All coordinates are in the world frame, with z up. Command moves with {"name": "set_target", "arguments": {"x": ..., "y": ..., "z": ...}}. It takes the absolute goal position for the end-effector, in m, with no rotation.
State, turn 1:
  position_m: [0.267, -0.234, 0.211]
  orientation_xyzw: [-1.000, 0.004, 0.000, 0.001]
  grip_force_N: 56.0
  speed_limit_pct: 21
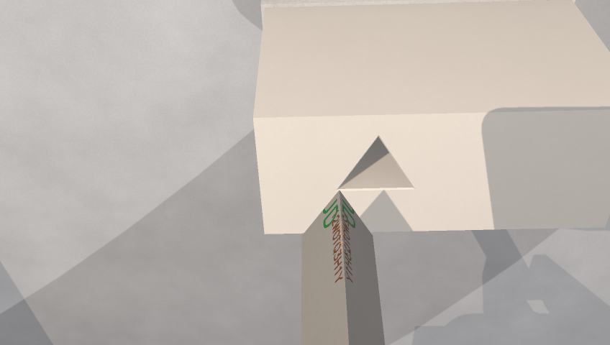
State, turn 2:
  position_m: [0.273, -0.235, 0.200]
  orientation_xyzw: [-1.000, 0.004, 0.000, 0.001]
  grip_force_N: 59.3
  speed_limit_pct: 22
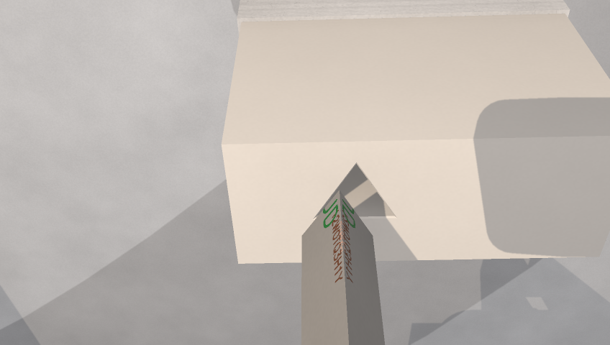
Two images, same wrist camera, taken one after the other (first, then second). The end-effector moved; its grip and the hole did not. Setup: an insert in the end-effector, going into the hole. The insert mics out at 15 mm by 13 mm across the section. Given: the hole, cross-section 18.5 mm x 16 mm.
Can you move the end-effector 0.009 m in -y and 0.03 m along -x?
{"name": "set_target", "arguments": {"x": 0.243, "y": -0.244, "z": 0.200}}
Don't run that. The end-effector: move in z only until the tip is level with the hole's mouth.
{"name": "set_target", "arguments": {"x": 0.273, "y": -0.235, "z": 0.188}}
